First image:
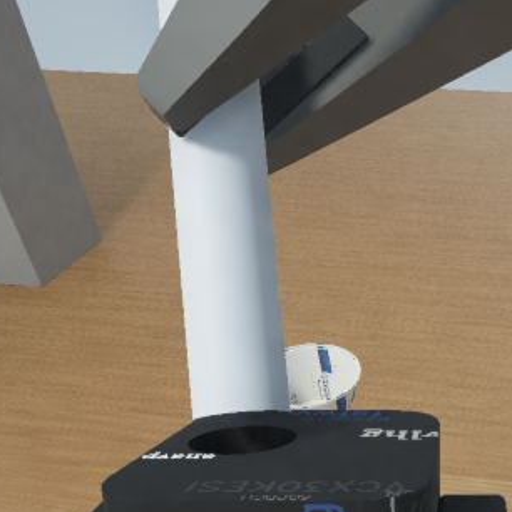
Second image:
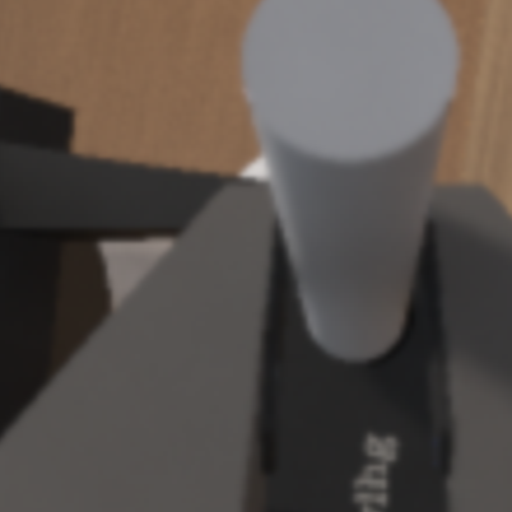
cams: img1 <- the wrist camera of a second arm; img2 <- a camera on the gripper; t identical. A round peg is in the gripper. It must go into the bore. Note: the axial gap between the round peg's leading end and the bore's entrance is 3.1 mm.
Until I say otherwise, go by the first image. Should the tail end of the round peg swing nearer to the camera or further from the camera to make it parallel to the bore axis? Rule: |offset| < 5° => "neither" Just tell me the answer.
Nearer

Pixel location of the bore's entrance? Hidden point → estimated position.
[243, 439]

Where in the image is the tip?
[243, 417]

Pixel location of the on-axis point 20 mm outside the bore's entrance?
[231, 291]

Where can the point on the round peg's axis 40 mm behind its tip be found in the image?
[217, 136]

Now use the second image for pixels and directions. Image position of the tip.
[355, 311]

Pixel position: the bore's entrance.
[363, 311]

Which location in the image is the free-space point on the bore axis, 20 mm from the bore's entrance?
[307, 300]

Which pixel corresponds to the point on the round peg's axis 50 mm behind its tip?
[353, 220]

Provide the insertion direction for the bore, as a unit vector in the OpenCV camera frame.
[0.41, 0.23, 0.88]

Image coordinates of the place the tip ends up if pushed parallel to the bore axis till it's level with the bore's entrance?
[363, 313]

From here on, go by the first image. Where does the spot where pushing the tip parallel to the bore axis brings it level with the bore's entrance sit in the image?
[244, 439]
